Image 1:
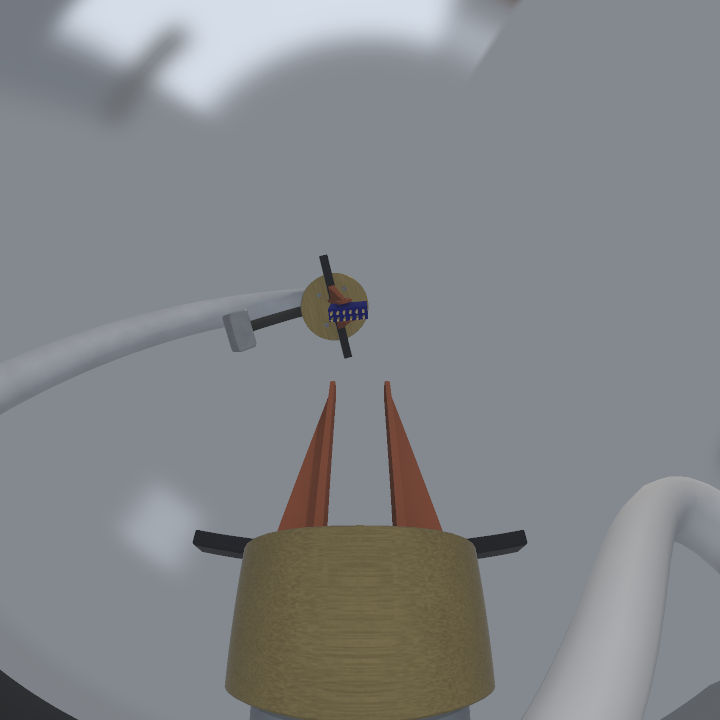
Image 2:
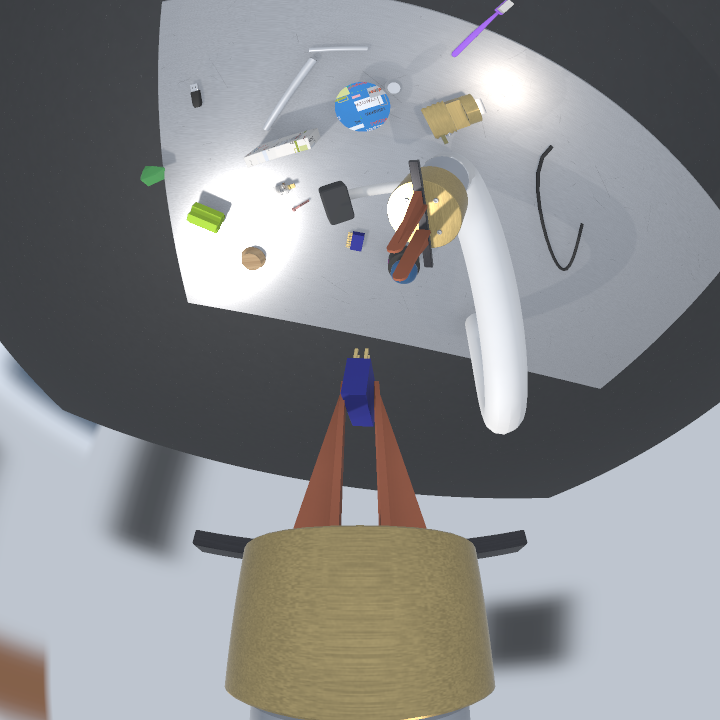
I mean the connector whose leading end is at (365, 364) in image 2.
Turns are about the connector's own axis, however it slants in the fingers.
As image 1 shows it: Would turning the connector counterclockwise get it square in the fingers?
yes

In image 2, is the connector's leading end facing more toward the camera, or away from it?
away

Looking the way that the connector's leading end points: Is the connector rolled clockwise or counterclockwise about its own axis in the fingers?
counterclockwise

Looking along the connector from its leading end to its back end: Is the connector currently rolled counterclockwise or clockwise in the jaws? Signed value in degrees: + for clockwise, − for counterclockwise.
8
